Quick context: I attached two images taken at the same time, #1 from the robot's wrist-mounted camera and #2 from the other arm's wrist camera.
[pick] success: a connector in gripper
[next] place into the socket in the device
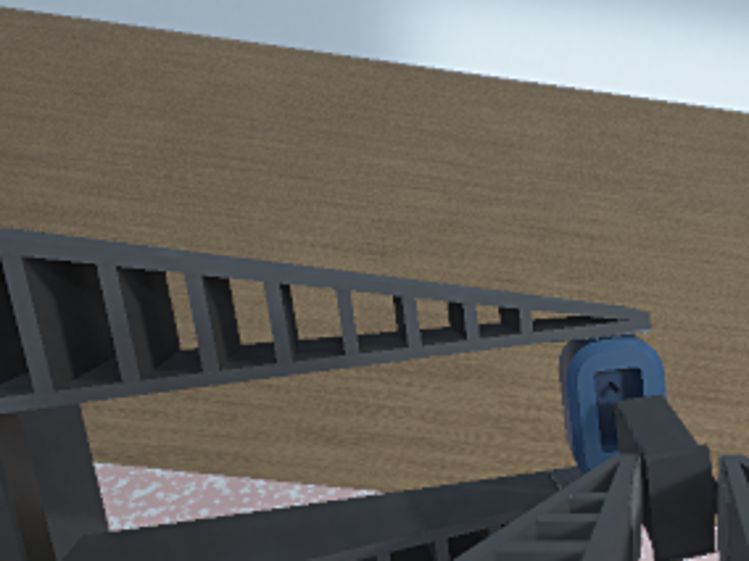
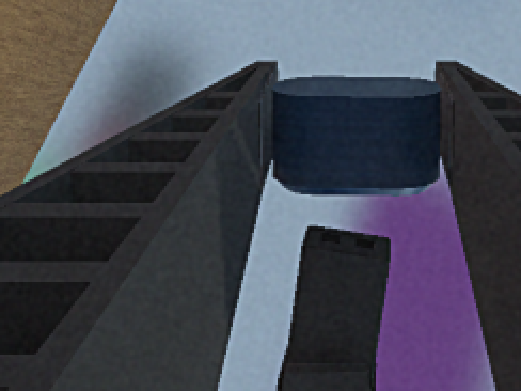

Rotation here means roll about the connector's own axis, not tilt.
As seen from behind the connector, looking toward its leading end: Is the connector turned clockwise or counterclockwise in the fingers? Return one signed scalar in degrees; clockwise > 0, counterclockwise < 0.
-4
